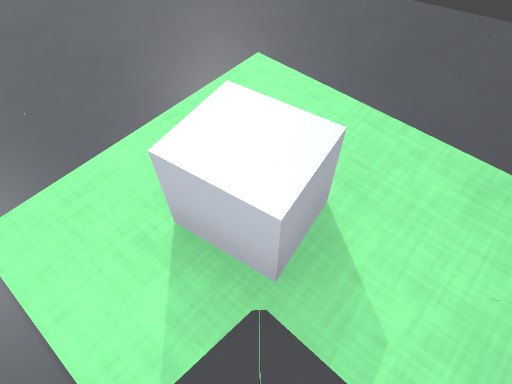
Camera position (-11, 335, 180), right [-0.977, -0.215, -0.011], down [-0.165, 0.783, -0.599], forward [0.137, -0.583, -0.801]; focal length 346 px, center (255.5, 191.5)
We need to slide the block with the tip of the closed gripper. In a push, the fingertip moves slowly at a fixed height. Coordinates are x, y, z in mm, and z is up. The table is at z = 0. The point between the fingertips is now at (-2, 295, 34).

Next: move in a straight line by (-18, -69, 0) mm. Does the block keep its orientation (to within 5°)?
Yes.
